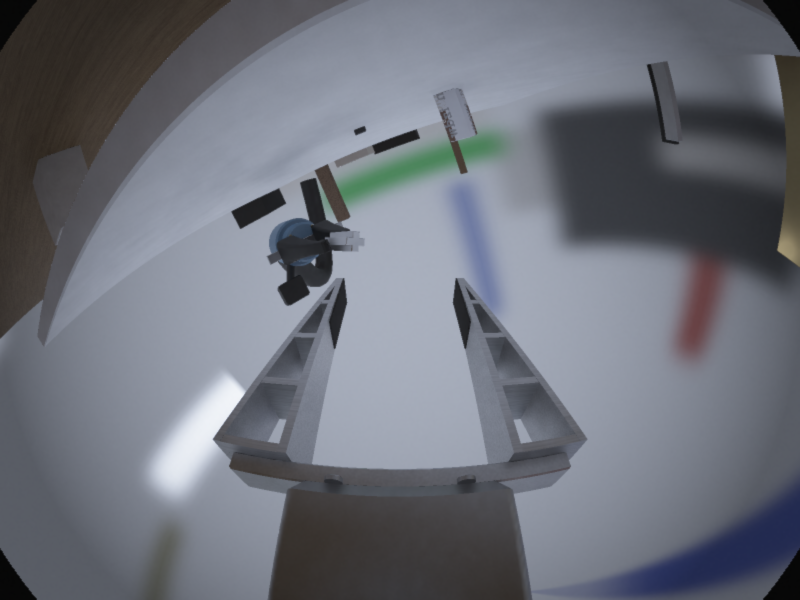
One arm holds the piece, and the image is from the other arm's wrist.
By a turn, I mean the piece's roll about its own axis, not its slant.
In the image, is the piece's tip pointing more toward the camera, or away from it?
toward
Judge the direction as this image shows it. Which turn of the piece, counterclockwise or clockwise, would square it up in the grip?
counterclockwise
